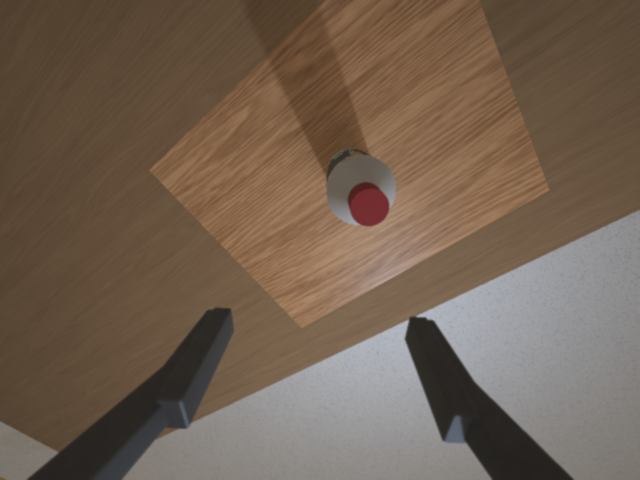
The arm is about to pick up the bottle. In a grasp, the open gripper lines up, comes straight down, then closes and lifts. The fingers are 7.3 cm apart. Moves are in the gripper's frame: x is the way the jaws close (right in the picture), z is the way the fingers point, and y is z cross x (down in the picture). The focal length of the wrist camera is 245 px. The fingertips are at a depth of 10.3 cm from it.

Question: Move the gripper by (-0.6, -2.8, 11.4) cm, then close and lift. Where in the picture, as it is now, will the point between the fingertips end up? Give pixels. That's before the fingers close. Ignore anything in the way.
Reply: (317, 194)

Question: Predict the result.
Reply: A finger hits the bottle on the way in.

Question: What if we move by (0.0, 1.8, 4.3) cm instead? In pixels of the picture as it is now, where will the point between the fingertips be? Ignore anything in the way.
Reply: (320, 295)

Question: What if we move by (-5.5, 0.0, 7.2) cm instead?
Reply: (243, 246)
